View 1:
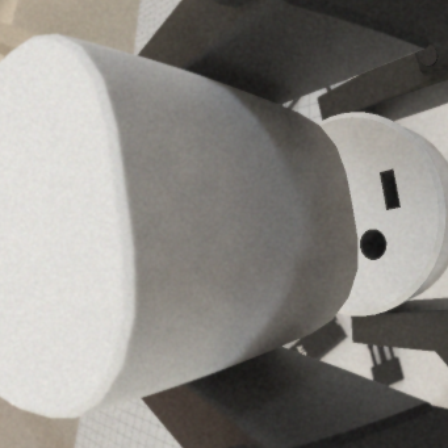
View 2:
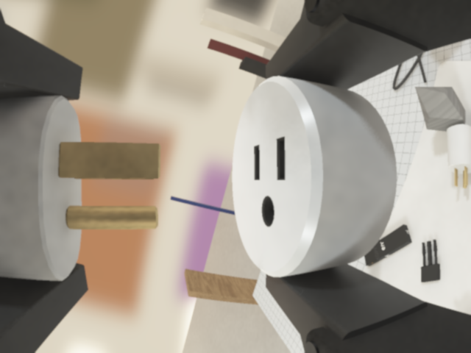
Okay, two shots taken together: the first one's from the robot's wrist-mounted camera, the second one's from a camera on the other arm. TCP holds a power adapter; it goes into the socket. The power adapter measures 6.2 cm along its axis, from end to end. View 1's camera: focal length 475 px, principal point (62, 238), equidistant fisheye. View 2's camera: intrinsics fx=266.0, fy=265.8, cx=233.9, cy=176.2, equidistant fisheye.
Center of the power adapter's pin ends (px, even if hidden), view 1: (312, 225)
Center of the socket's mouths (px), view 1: (369, 218)
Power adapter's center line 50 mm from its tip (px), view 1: (109, 227)
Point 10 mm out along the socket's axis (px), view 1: (351, 218)
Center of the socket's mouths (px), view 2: (267, 184)
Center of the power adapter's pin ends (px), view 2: (157, 188)
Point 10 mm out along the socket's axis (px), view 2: (223, 184)
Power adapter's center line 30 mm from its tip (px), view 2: (19, 187)
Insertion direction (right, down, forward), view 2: [0.96, 0.00, 0.29]
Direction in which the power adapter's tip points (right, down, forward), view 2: [0.93, 0.01, 0.37]
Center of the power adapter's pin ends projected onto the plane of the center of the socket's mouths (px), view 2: (263, 187)
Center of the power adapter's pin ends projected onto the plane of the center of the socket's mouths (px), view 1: (361, 223)
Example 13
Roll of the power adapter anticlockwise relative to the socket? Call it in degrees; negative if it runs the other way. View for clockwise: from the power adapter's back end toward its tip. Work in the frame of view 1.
+1
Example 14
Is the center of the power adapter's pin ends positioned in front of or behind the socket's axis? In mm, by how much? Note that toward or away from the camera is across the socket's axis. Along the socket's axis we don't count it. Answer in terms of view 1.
Behind, 2.2 mm
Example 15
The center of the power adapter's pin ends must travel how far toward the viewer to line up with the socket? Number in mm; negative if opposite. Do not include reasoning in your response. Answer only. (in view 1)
+2.2
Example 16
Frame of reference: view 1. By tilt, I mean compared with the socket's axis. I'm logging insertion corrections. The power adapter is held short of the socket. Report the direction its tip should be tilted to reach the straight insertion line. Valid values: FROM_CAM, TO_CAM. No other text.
TO_CAM
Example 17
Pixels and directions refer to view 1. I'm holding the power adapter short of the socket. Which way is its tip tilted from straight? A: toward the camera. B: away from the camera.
B
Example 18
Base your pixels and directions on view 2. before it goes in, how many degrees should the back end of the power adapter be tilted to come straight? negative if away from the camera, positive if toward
-4°
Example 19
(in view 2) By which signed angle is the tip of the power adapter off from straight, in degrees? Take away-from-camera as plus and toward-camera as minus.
+4°
